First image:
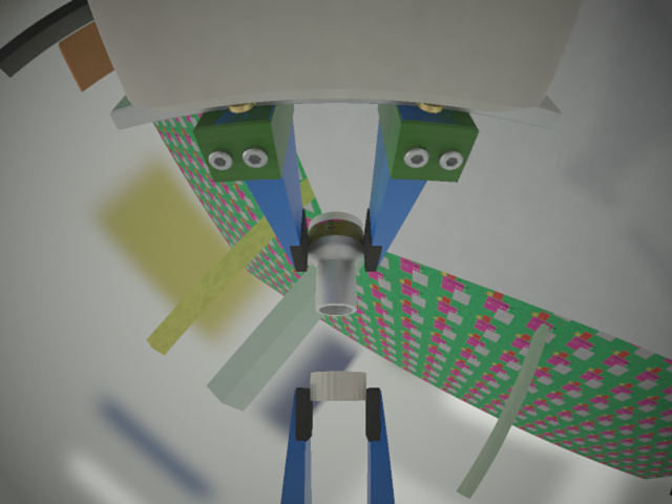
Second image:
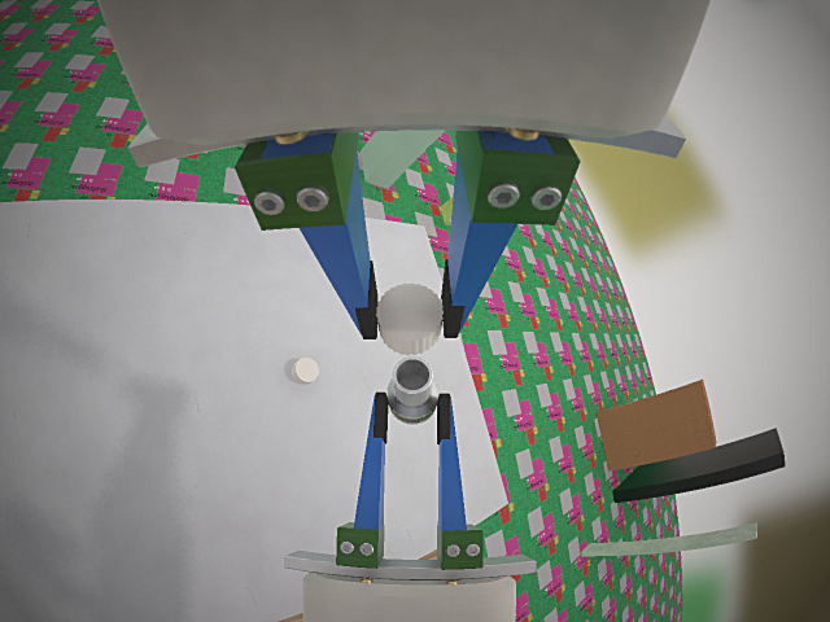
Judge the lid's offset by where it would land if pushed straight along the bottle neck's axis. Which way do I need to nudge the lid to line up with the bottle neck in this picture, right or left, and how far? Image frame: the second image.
Right, 0.7 mm
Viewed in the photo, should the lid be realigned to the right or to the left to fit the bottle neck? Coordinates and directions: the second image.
Right
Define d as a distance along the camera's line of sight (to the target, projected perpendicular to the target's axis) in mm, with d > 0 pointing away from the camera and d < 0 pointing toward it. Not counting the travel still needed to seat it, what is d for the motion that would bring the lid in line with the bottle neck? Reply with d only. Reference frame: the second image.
-9.3
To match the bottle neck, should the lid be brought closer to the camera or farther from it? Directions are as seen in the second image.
Closer
